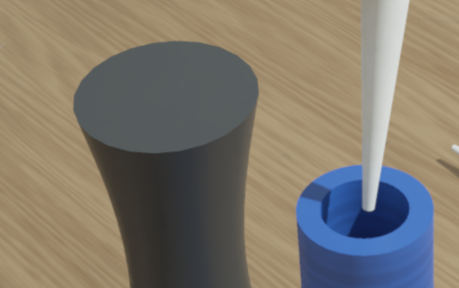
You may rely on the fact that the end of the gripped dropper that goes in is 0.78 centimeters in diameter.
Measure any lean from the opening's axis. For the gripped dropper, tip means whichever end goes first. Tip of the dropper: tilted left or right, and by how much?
Left by 6°
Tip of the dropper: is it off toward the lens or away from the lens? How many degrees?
Toward the lens, 10°
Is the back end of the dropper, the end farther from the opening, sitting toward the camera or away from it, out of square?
Away from it
